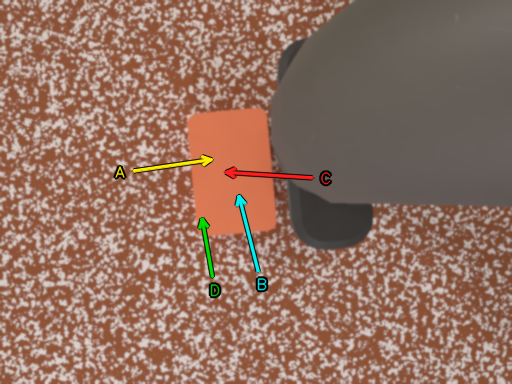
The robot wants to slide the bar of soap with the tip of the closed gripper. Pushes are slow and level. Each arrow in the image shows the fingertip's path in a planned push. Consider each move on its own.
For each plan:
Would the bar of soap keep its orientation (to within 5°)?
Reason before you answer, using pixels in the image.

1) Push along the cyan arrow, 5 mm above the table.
Center of mass: [232, 172]
Path: [258, 271] to [239, 196]
The line of the push goes through the center of mass.
That leaves almost no lever to turn it.
Answer: Yes

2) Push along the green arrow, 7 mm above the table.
Center of mass: [232, 172]
Path: [212, 276] to [202, 219]
Looking along the push, its line passes 29 mm left of the center of mass.
Pushing on the left turns it clockwise.
Answer: No
